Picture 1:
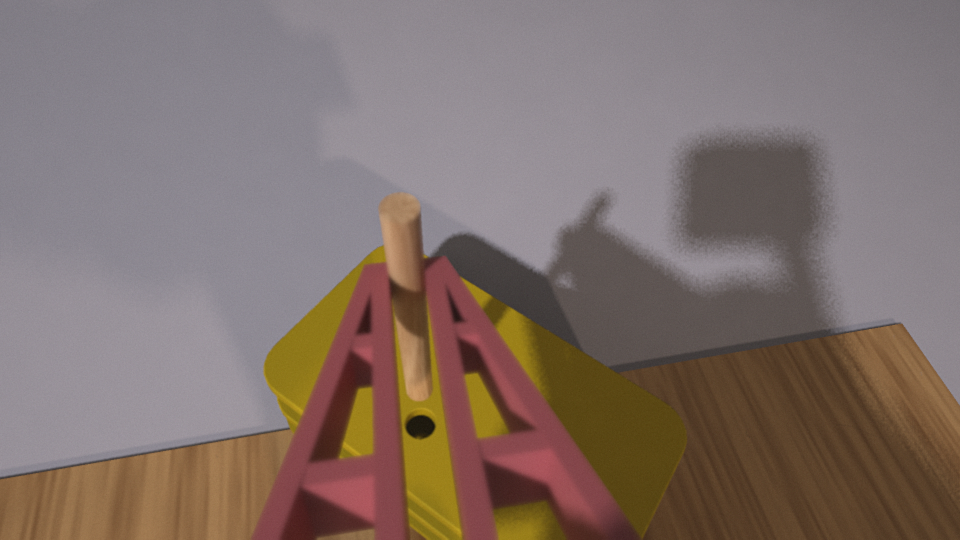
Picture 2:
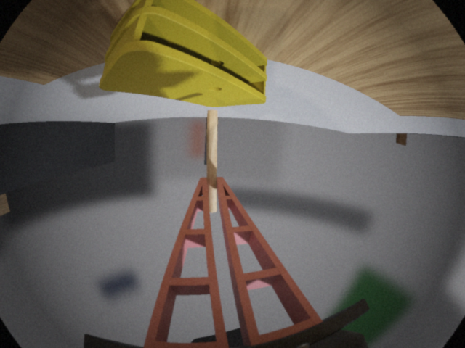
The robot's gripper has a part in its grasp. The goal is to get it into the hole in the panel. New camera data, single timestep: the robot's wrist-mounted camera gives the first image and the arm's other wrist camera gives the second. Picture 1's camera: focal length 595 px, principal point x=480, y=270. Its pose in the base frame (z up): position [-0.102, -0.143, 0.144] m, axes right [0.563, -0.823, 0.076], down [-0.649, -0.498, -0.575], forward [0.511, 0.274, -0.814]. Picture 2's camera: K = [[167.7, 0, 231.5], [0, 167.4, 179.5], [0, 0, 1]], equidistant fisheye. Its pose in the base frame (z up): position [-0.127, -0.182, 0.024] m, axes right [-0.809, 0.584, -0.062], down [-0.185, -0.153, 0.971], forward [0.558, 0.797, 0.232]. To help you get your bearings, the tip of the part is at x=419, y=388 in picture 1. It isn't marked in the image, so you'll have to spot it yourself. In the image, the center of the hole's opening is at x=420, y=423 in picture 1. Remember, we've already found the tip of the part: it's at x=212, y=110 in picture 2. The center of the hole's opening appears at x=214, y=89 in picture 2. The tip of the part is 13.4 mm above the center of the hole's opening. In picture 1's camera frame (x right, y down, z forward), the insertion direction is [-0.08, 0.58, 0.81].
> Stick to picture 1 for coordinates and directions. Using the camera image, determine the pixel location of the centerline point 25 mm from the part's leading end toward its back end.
x=414, y=339
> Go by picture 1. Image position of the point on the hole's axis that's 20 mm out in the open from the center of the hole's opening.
x=420, y=392
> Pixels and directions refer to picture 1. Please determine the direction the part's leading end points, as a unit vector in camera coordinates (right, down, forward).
[-0.03, 0.59, 0.81]
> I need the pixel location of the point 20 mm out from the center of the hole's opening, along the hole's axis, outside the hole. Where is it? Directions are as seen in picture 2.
x=212, y=120
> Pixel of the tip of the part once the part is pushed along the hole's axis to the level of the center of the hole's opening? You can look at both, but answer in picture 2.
x=214, y=90
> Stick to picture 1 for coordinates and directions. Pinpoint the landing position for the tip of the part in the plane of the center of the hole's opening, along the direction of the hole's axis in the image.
x=419, y=409
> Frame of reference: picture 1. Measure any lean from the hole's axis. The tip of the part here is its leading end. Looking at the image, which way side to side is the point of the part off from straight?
Right
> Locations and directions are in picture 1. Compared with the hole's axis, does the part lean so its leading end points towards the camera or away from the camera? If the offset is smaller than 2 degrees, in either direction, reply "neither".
neither
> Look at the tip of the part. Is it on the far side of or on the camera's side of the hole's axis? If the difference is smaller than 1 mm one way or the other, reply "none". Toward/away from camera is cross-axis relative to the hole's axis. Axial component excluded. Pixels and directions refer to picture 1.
far side
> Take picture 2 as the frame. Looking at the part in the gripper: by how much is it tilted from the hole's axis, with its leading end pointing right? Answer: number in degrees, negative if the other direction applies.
-2
